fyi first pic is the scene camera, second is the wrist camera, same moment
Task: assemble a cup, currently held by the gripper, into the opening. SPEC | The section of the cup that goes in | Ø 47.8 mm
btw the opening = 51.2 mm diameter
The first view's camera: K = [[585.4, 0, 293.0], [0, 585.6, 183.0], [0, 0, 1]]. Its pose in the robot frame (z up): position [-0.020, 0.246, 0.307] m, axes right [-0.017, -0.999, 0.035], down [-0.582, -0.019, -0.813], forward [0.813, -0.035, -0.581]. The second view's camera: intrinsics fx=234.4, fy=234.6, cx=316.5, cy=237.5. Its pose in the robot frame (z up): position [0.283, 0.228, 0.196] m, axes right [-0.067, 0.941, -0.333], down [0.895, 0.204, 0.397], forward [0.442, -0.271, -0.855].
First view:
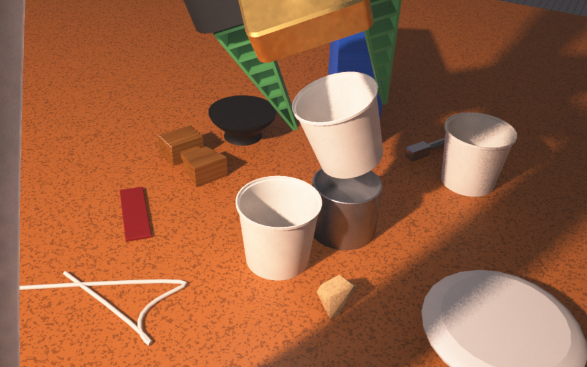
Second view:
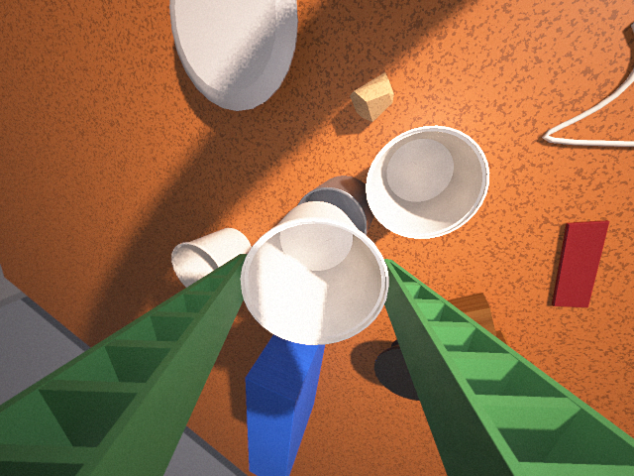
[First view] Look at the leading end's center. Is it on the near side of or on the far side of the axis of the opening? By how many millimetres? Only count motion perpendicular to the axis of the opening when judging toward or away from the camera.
0.8 mm to the far side
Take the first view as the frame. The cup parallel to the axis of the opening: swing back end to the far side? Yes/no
Yes
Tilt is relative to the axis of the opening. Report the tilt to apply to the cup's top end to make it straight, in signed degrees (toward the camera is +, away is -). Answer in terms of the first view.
-7°
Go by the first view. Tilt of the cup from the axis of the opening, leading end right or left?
Right
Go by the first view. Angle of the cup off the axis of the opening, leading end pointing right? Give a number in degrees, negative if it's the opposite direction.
18
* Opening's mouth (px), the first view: (347, 182)
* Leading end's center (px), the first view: (351, 157)
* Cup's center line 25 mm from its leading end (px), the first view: (344, 130)
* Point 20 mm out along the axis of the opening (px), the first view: (349, 160)
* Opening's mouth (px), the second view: (328, 225)
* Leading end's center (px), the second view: (316, 238)
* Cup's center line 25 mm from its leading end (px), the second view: (315, 256)
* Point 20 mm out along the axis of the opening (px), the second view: (319, 236)
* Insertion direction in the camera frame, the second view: [0.33, -0.40, 0.86]
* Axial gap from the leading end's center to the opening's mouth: 22.6 mm
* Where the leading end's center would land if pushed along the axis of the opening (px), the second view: (326, 225)
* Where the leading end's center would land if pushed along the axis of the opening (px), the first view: (349, 181)
